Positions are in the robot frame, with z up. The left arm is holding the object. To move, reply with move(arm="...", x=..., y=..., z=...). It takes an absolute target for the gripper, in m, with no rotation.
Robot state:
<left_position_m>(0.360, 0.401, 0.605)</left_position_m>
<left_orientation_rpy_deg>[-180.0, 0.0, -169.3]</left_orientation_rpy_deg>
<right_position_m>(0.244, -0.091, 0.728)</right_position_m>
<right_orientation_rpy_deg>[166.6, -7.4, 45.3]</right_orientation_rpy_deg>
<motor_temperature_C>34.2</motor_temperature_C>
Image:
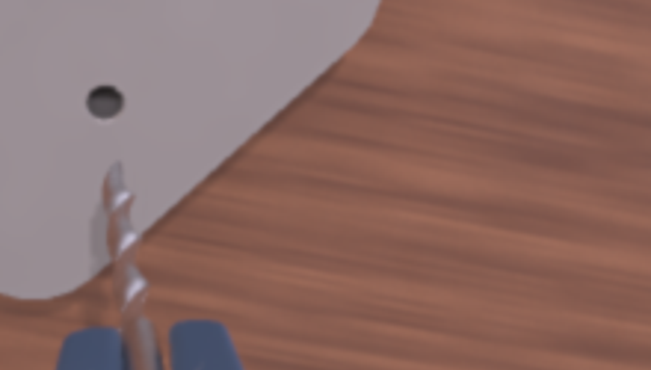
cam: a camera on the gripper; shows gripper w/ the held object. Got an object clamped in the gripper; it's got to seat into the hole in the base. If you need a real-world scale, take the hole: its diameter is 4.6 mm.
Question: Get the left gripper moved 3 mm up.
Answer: move(arm="left", x=0.360, y=0.401, z=0.608)

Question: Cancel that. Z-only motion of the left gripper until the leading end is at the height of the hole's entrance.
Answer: move(arm="left", x=0.360, y=0.401, z=0.587)

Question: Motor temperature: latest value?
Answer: 34.2 C
